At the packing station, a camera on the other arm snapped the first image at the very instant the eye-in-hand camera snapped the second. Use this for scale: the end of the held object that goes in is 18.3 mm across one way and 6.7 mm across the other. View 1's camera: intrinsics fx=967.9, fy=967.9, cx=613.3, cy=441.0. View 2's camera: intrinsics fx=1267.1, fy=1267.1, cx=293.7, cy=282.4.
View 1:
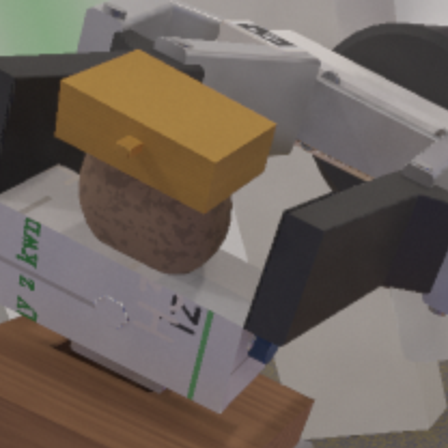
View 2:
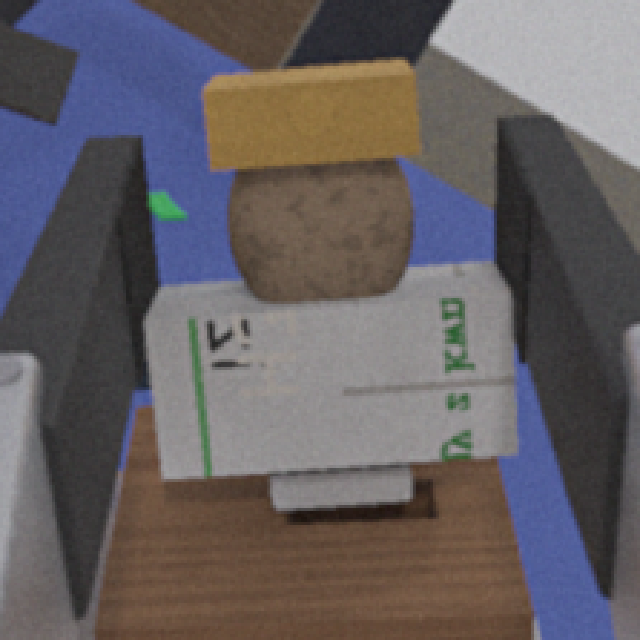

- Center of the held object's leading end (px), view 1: (126, 363)
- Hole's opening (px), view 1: (112, 363)
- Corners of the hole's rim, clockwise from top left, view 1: (51, 346), (77, 334), (170, 379), (149, 392)
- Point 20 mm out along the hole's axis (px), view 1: (139, 270)
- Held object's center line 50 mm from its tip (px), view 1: (169, 135)
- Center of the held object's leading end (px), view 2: (342, 495)
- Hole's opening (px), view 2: (360, 501)
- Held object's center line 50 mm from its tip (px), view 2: (312, 120)
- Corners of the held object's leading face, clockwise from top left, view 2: (278, 490), (405, 481), (409, 500), (276, 509)
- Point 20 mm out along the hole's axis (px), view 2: (356, 375)
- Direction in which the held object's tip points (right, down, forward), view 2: [0.08, 0.97, 0.25]
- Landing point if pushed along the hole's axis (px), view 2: (342, 502)
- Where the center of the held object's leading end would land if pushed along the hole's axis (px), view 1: (124, 368)

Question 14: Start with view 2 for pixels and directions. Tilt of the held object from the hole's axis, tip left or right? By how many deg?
Right, 2°

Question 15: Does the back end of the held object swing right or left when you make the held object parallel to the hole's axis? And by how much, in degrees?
Right, 2°

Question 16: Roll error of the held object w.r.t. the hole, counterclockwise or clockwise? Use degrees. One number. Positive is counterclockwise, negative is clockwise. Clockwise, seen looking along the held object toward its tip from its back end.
0

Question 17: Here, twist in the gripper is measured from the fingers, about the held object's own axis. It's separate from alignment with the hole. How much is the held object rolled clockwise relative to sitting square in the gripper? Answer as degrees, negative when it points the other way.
0

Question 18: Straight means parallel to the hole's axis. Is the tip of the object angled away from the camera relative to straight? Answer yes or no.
no

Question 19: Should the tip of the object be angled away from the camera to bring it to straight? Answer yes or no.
yes
